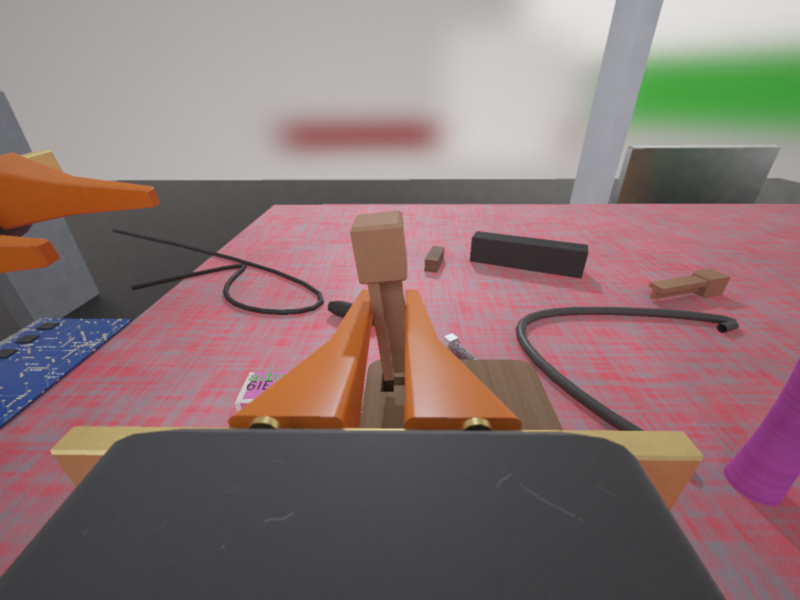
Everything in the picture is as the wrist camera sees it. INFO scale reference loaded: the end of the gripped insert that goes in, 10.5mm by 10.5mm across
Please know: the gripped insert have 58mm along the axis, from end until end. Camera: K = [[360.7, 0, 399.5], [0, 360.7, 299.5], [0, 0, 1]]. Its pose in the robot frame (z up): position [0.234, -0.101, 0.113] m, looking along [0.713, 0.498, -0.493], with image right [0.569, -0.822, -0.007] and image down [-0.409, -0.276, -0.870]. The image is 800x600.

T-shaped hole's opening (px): [396, 381]
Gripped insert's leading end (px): [398, 369]
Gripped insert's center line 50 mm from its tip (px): [380, 245]
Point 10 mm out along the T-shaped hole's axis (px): [396, 361]
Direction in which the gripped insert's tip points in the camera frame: [0.11, 0.86, 0.49]
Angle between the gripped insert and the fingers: 90°
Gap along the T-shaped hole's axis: 8.3 mm
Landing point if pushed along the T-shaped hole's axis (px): [398, 386]
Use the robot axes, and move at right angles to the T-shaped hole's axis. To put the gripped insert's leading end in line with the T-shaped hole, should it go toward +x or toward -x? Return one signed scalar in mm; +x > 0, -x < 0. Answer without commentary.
2.0
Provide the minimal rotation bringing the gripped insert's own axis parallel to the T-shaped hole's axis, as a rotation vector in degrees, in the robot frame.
[5, 3, 0]
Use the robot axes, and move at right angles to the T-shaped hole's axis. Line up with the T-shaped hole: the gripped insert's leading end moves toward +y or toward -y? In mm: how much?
+y, 2.4 mm
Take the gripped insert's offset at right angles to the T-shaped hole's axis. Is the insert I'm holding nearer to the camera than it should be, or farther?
It's nearer than it should be.
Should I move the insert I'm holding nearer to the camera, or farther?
I should move it farther.
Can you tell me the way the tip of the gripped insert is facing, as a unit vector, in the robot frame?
[0.06, -0.08, -0.99]
